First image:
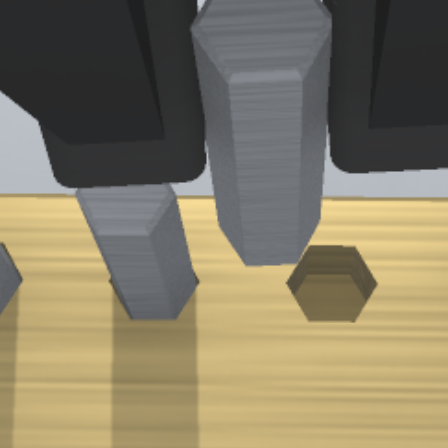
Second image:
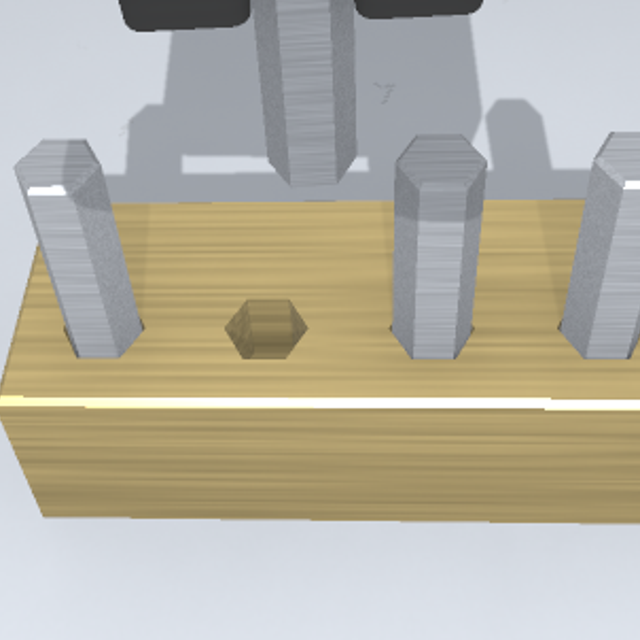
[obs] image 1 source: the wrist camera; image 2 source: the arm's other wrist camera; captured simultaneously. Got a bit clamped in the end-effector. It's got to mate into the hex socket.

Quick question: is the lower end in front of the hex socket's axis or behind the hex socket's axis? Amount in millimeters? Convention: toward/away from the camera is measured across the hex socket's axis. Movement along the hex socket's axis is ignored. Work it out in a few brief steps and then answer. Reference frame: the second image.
The second image: lower end at (312, 162), hex socket at (266, 328)
The first image: lower end at (269, 225), hex socket at (331, 283)
Let g be the gap along the axis, d the offset away from the second image's camera, and s the offset to the right in the second image
s ≈ 6.2 mm
In the second image it looks 15.0 mm out along the axis: 0.6 g + 0.8 d - 0.03 s = 15.0
In the first image it looks 4.2 mm out along the axis: 0.29 g - 0.93 d - 0.21 s = 4.2
Solving: g = 23.4 mm, d = 1.4 mm
Answer: Behind, 1.4 mm
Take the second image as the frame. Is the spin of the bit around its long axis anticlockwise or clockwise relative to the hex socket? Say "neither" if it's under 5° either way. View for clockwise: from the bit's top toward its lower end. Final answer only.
neither
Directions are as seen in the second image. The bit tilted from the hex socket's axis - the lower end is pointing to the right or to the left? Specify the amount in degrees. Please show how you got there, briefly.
Lower end at (312, 162)
10 mm back along its center line: (307, 83)
If it were straight, that would be at (307, 83)
The difference has a component of 0.0 px to the left
At about 11.16 px/mm, that's 0.0 / 11.16 = 0.0 mm
Its top leans asin(0.0 / 10) = 0° that way
Answer: 0°
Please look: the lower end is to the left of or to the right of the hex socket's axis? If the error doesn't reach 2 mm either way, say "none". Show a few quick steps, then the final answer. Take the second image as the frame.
Lower end at (312, 162), hex socket at (266, 328)
Gap along the axis ≈ 23.6 mm
Pushed straight in, it lands at (321, 313)
Its miss has a component of 56.4 px to the right
Scale that way ≈ 9.05 px/mm
Offset = 56.4 / 9.05 = 6.2 mm
Answer: Right
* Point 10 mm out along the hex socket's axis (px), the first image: (335, 253)
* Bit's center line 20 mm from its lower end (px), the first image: (266, 131)
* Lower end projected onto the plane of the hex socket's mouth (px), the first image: (272, 301)
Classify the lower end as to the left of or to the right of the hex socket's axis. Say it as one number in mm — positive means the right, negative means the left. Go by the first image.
-6.0
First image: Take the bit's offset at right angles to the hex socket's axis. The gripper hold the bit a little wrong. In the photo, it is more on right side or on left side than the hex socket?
Left side
